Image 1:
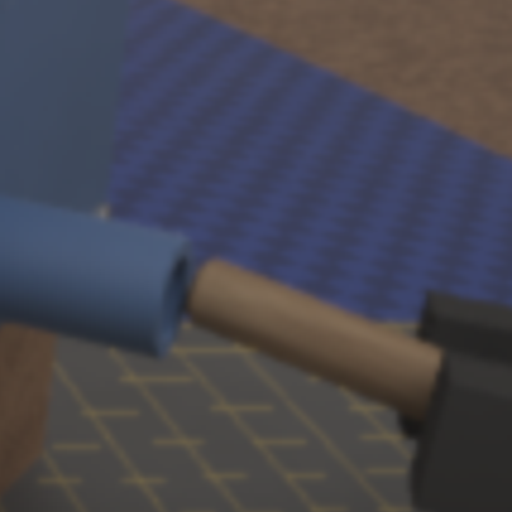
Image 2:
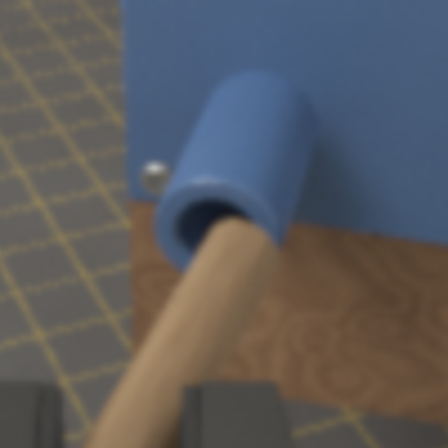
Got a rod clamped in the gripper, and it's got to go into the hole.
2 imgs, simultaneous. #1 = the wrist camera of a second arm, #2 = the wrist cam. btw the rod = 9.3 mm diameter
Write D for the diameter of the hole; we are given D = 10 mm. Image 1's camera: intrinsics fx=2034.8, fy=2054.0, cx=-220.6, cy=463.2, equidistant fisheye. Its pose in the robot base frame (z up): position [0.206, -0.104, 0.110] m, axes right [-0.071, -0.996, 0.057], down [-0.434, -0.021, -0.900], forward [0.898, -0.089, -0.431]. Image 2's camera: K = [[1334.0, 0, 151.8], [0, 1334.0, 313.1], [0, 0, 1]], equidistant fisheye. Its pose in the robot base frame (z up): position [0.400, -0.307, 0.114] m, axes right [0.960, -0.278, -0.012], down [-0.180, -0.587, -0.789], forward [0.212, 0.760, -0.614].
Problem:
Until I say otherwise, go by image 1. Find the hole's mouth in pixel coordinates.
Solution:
(175, 298)
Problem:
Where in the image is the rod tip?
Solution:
(197, 288)
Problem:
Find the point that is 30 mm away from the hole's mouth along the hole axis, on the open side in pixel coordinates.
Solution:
(398, 352)
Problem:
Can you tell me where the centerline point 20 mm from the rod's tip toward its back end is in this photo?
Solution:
(333, 345)
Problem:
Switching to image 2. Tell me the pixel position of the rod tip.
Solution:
(247, 245)
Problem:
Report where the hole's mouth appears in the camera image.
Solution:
(216, 235)
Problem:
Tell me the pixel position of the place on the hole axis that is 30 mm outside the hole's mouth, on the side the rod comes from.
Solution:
(153, 390)
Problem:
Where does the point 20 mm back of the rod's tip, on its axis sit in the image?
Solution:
(185, 354)
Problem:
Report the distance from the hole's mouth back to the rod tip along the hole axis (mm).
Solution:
1.8
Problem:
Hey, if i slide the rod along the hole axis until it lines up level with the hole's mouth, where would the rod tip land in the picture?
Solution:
(250, 237)
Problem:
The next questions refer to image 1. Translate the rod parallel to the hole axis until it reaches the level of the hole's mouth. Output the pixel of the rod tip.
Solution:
(185, 285)
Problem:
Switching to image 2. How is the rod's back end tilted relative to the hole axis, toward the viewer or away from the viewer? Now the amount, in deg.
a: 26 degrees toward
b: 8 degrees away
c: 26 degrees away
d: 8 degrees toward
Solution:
b
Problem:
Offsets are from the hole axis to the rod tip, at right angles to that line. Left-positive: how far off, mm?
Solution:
-4.0 mm
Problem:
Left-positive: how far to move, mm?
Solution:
4.0 mm
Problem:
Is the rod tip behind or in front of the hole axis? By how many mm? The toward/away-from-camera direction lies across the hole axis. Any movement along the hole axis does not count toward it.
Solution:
1.7 mm in front
